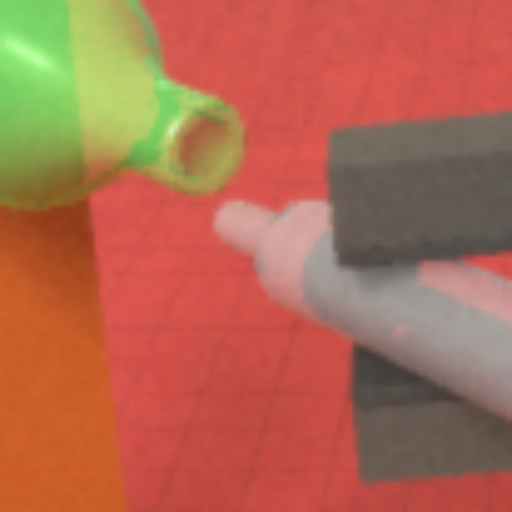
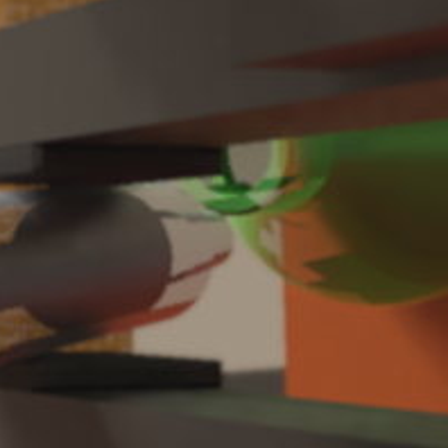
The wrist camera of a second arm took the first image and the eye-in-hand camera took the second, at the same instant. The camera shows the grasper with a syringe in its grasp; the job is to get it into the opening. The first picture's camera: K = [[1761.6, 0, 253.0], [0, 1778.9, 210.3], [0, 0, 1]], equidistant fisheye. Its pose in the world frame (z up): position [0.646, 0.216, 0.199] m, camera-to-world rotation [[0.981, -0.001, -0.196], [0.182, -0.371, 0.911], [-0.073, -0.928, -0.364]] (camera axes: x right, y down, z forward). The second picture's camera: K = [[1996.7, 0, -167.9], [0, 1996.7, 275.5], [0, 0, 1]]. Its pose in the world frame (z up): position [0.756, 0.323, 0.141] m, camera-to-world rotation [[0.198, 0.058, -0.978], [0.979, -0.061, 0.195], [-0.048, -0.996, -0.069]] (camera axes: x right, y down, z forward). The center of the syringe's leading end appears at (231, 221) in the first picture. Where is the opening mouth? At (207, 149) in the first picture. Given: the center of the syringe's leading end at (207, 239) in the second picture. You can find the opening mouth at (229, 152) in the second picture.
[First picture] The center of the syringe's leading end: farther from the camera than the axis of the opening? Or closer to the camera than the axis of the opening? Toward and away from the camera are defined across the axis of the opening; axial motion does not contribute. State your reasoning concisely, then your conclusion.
The first picture: tip at (231, 221), opening at (207, 149)
The second picture: tip at (207, 239), opening at (229, 152)
Let g be the gap along the axis, d the offset away from the first picture's camera, and s the offset downward in the first picture
s ≈ 5.8 mm
In the first picture it looks 5.2 mm out along the axis: 0.6 g + 0.8 d - 0.02 s = 5.2
In the second picture it looks 2.2 mm out along the axis: 0.36 g - 0.74 d + 0.56 s = 2.2
Solving: g = 4.2 mm, d = 3.5 mm
Answer: farther
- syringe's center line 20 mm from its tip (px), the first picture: (351, 276)
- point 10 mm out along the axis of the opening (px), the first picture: (263, 172)
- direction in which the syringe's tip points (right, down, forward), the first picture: [-0.58, -0.26, 0.77]
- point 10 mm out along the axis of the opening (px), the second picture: (180, 156)
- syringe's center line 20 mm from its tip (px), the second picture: (99, 259)
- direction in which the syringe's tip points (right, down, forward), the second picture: [0.54, -0.08, 0.84]
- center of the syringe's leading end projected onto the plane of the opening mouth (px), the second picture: (227, 235)
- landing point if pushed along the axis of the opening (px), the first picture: (209, 210)
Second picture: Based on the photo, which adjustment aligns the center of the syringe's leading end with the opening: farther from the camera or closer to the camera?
closer
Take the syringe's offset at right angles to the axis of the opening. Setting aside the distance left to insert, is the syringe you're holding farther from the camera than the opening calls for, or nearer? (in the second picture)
Farther
